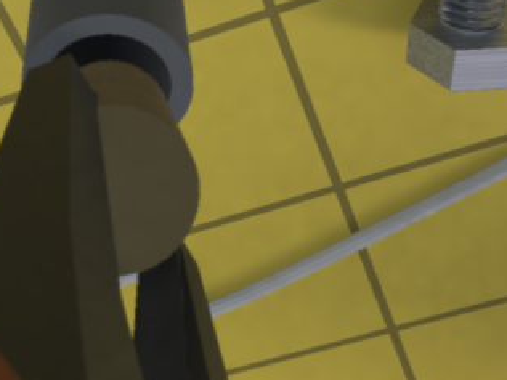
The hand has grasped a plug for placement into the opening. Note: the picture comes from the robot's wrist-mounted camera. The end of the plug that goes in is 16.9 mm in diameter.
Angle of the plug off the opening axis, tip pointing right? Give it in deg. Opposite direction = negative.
0
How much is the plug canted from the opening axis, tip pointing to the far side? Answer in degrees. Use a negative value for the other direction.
25
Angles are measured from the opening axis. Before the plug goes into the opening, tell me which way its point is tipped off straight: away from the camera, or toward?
Away
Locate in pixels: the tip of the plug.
[109, 119]
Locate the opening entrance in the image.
[107, 87]
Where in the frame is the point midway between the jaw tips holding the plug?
[118, 168]
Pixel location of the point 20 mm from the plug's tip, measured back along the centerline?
[111, 161]
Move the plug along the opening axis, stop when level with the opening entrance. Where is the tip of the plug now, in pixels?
[109, 86]
